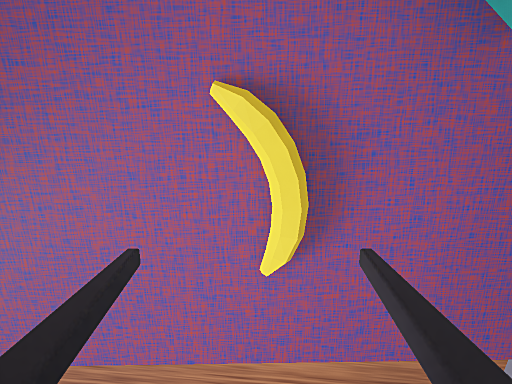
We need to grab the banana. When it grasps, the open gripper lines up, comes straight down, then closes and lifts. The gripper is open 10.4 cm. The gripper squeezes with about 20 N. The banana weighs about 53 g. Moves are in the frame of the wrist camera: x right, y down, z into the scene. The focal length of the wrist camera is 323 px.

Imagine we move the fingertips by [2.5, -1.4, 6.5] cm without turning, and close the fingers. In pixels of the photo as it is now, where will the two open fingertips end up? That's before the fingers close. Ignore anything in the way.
[210, 216] and [365, 216]

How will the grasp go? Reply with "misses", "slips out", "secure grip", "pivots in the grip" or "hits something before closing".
misses

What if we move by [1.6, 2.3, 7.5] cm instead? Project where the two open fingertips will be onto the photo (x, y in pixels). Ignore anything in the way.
[200, 268] and [348, 268]

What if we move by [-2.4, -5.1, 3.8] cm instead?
[122, 157] and [297, 157]
